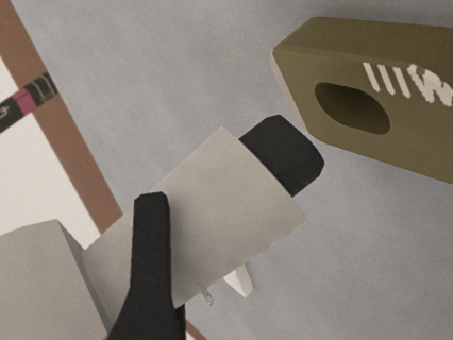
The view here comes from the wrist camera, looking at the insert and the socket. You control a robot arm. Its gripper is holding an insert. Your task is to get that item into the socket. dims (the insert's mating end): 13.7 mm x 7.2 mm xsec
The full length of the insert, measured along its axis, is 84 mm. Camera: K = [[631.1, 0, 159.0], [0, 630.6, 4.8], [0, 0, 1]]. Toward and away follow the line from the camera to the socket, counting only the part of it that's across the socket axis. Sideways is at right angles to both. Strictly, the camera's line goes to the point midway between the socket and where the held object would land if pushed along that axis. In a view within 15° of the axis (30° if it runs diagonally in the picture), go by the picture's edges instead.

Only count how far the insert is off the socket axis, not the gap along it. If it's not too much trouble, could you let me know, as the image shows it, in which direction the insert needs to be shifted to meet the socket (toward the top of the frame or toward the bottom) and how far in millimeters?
Toward the bottom of the frame, 1.7 mm
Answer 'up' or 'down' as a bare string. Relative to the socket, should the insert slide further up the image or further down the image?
down
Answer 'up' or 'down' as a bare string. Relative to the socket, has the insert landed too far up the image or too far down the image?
up
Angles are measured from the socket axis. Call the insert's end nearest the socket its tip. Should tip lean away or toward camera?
away
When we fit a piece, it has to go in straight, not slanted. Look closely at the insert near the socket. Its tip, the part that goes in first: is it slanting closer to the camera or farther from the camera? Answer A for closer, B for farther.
A
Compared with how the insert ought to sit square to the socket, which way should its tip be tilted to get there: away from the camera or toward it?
Away from the camera
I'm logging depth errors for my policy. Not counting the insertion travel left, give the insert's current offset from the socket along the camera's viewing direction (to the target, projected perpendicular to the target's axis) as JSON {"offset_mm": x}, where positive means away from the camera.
{"offset_mm": 0.9}
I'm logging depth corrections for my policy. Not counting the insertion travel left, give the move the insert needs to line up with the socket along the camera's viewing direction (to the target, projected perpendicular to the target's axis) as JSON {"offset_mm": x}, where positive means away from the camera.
{"offset_mm": -0.9}
